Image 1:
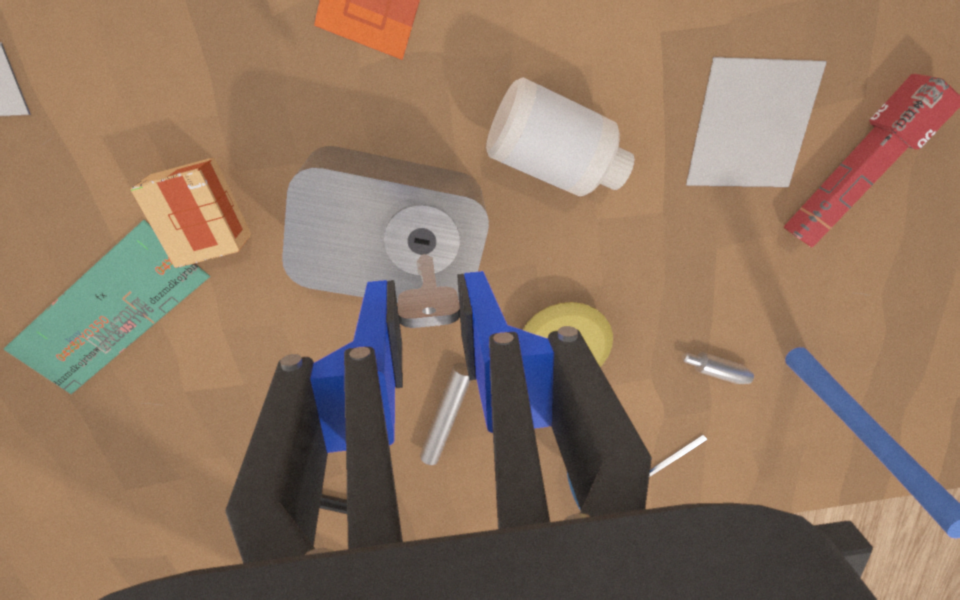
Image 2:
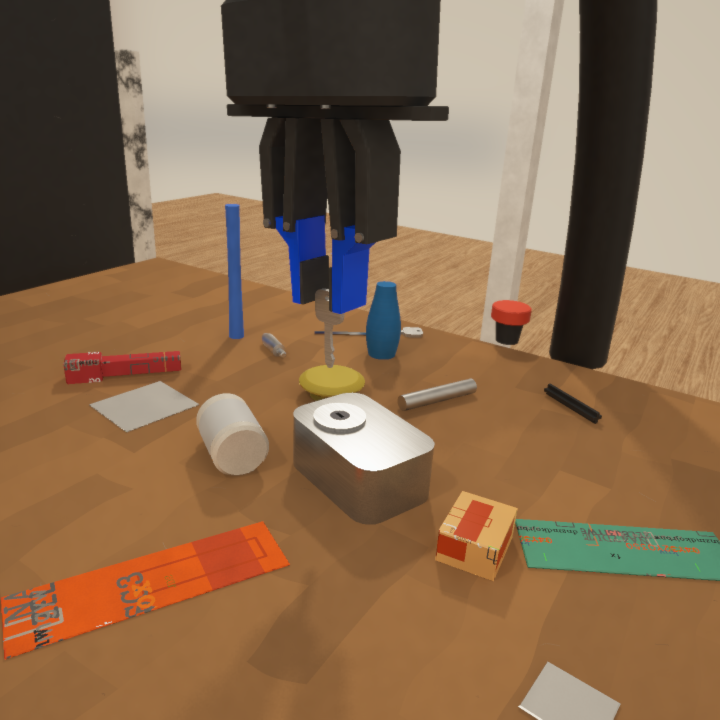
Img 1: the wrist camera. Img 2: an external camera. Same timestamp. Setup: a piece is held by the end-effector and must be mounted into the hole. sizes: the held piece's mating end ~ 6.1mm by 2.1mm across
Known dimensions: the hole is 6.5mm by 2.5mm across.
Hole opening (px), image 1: [422, 241]
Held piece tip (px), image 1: [423, 257]
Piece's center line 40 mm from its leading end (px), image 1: [429, 313]
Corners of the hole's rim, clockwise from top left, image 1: [414, 237], [430, 240], [429, 245], [413, 242]
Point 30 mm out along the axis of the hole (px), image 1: [420, 273]
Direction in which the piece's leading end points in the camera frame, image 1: [-0.13, -0.48, 0.87]
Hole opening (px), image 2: [339, 415]
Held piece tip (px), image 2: [330, 367]
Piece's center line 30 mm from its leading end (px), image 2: [329, 316]
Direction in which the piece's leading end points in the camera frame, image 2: [-0.01, 0.93, 0.37]
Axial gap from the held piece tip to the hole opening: 33.4 mm
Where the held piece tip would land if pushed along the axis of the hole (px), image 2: [328, 418]
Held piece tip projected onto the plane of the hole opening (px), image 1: [425, 223]

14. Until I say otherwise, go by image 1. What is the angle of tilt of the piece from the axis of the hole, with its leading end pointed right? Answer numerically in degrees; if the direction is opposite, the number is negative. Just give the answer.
-3

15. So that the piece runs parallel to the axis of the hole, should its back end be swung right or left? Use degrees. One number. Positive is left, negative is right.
3

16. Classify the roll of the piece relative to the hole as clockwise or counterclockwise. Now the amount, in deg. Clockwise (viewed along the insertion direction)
Counterclockwise, 15°

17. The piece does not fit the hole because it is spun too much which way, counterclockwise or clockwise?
counterclockwise

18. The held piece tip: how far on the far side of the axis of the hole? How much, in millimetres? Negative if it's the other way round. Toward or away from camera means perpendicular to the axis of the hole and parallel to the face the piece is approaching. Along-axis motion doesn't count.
-8.1

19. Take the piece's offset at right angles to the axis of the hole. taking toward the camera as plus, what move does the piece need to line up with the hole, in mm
-8.1 mm

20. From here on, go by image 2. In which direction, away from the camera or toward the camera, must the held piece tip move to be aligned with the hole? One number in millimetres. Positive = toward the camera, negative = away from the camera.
-4.8

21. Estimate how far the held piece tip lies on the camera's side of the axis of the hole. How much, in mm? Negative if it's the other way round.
4.8

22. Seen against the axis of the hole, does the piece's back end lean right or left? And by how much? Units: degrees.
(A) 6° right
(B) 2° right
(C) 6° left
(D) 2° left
D

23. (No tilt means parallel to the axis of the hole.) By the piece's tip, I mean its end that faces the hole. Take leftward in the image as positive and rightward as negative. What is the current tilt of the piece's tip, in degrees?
-2°
